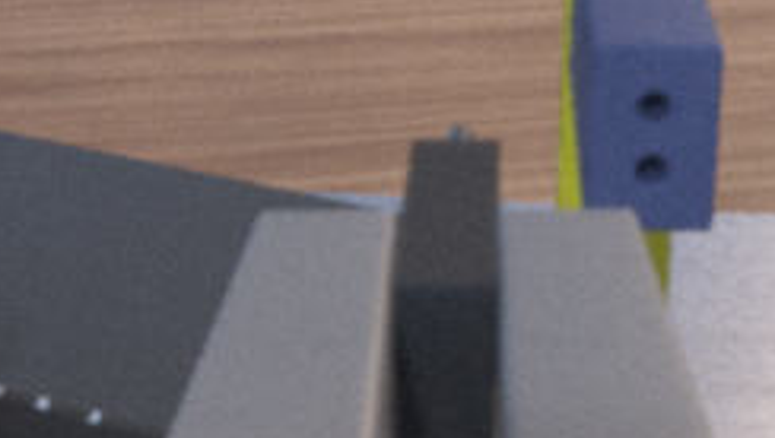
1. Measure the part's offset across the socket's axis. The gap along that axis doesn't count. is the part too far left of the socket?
yes

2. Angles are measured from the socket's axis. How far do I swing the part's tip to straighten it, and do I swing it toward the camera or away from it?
2°, toward the camera

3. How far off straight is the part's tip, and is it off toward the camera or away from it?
2°, away from the camera
